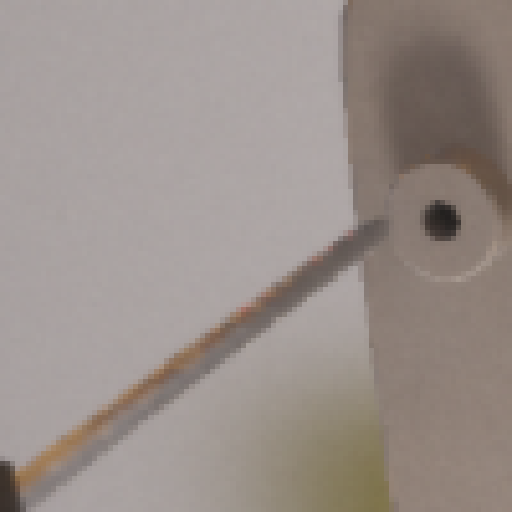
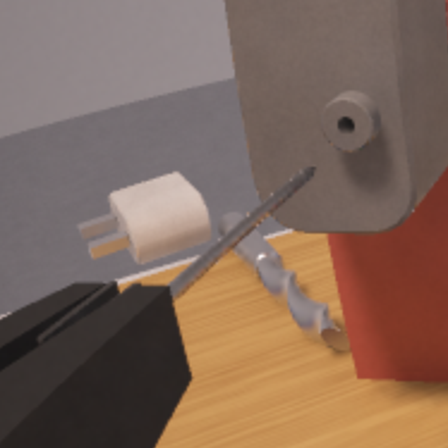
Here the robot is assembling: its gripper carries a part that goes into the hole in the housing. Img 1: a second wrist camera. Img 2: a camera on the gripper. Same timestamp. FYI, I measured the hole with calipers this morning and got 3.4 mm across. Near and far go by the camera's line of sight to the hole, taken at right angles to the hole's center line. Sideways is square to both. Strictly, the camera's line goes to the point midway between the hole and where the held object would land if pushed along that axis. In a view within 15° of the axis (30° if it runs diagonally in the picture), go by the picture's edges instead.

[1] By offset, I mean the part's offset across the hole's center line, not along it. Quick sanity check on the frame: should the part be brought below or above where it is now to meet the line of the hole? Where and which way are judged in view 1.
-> Below
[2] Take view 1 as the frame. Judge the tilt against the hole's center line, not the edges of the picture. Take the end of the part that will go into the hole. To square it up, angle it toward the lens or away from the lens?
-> Away from the lens
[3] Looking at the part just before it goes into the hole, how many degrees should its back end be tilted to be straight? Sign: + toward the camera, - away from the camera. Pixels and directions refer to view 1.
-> +3.0°
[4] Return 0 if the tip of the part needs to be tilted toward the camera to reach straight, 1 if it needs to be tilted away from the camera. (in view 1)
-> 1
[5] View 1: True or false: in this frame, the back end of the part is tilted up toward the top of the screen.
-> False
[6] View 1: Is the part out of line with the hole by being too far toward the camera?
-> Yes
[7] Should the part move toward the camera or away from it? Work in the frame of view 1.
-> away
